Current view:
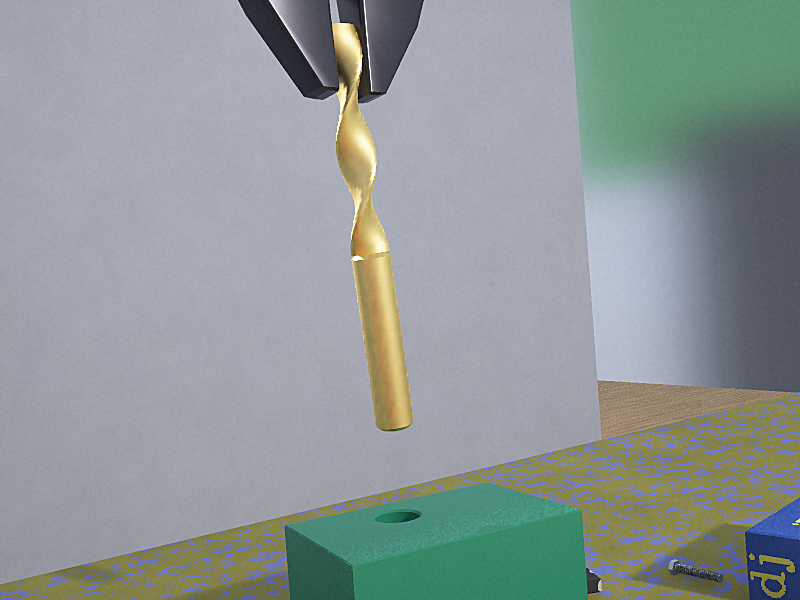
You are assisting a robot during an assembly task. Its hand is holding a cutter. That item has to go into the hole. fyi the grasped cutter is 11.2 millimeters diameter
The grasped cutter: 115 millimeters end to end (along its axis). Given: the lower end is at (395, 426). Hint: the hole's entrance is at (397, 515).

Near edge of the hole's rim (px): (397, 522)
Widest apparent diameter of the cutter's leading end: 30 px
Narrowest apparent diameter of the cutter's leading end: 9 px
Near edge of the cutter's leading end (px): (395, 431)
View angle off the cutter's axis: 73 degrees
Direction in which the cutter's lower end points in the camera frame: [0.14, 0.98, 0.15]
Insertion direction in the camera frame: [0.08, 1.00, 0.02]
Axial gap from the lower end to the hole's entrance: 26.4 mm
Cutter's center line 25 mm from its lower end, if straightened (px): (388, 341)
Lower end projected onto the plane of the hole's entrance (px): (402, 515)
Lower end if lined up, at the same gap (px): (390, 426)

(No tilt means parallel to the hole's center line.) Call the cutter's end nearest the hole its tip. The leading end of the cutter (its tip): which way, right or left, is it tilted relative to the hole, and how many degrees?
Right, 4°

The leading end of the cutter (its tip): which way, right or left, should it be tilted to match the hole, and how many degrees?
Left, 4°

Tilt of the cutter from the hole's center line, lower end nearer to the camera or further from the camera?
Further

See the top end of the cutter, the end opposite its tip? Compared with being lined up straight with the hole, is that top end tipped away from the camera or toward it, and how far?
Toward the camera, 8 degrees.

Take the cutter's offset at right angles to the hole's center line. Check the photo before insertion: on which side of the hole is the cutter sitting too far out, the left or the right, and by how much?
The right, 1.5 mm

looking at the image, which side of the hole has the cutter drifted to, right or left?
right

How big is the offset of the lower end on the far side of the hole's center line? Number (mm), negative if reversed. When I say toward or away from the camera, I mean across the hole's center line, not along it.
-0.5
